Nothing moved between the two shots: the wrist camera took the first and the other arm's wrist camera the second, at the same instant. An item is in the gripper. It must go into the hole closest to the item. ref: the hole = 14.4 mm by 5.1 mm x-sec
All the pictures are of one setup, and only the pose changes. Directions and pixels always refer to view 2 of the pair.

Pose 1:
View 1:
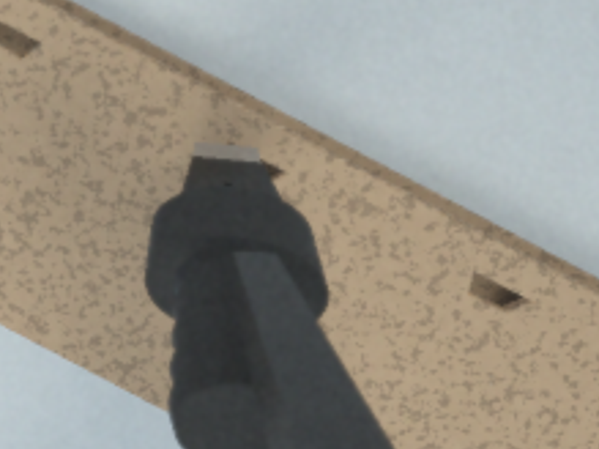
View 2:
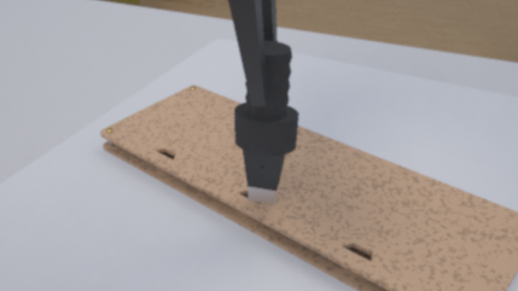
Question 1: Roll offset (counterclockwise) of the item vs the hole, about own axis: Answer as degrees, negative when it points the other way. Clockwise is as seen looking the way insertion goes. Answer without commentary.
24.7
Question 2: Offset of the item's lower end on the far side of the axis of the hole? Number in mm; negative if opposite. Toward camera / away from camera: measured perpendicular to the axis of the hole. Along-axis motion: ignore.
-4.3
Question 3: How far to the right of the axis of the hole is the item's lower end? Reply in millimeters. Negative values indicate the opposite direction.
5.4
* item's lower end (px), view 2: (262, 200)
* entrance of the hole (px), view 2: (251, 195)
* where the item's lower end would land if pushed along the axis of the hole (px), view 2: (262, 201)

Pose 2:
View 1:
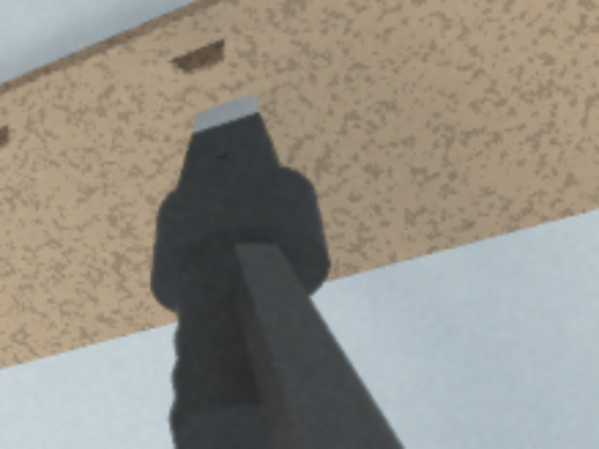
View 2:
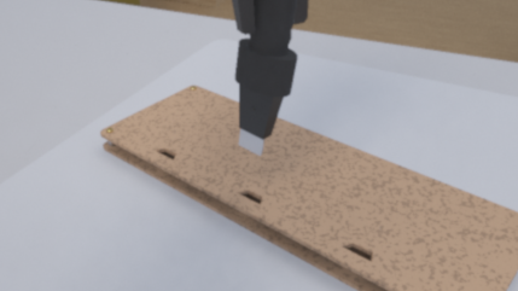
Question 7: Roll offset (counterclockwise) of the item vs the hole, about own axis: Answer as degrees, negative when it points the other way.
0.0
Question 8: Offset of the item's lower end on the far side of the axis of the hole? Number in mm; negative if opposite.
6.9
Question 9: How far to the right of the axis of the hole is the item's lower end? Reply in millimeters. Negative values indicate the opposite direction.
-0.2
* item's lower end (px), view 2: (252, 149)
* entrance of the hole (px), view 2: (251, 195)
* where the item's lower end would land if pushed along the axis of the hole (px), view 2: (251, 187)

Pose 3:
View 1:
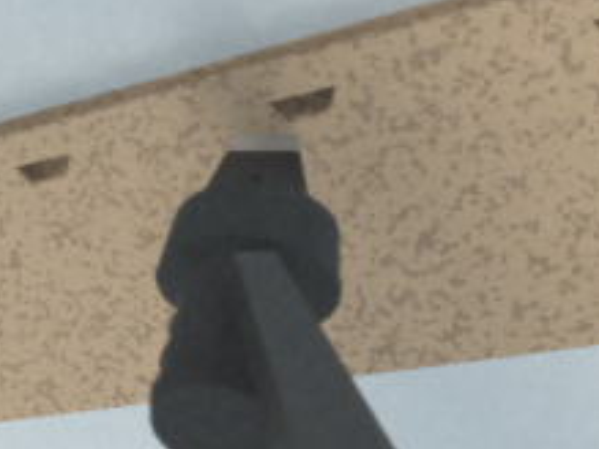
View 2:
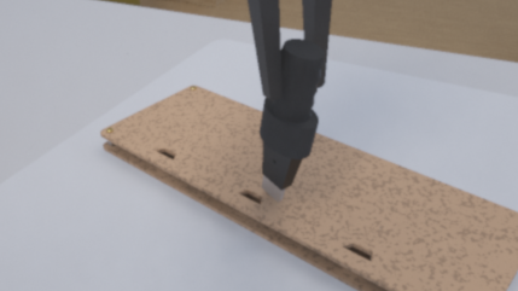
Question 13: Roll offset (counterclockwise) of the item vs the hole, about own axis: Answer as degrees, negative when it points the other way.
-11.3
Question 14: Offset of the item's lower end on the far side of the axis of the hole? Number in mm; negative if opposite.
-1.3
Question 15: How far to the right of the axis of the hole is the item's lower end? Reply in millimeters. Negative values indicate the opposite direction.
10.7
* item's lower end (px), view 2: (273, 193)
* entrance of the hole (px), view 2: (251, 195)
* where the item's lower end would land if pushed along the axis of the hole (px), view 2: (273, 198)

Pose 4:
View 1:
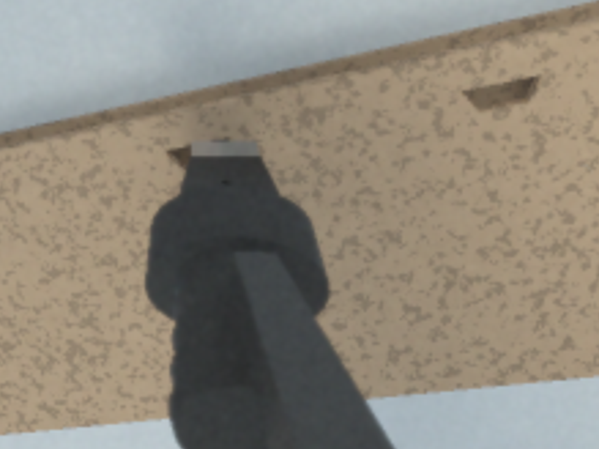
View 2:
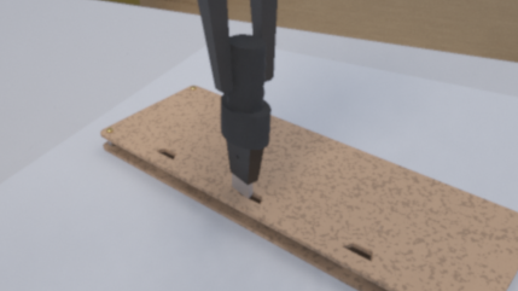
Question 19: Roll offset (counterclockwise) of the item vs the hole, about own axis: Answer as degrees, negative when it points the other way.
-12.8
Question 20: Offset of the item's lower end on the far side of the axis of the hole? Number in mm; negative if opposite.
3.3
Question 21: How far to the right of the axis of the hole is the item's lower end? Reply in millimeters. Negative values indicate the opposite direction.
-4.1
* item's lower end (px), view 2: (243, 191)
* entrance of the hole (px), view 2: (251, 195)
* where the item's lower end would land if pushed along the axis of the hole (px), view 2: (243, 191)
